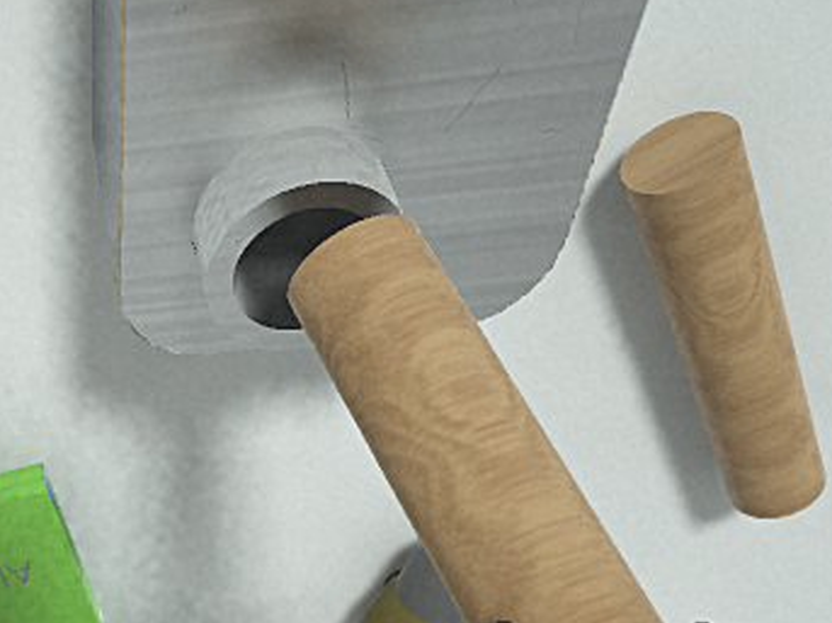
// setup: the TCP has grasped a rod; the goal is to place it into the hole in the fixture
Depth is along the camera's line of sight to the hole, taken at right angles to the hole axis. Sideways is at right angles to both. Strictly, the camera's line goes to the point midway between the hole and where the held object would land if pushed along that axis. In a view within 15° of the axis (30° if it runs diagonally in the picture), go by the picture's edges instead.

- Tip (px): (352, 266)
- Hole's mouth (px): (305, 271)
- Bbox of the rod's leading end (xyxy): [287, 214, 417, 313]
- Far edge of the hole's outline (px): (323, 323)
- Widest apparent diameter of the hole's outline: 156 px
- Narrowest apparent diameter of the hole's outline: 113 px
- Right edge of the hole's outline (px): (379, 240)
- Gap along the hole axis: 5.9 mm
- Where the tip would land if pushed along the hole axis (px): (338, 228)
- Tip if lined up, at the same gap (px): (317, 309)

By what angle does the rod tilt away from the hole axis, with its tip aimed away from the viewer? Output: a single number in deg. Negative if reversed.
-19

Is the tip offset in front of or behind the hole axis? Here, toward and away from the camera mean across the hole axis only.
In front

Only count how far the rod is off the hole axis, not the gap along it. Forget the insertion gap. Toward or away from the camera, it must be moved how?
Away from the camera

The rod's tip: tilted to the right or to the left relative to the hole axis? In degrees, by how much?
Left, 9 degrees

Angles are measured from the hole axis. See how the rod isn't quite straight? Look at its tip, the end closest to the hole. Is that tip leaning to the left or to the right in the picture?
Left

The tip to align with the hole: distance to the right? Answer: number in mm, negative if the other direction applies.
-4.0
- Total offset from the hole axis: 5.1 mm
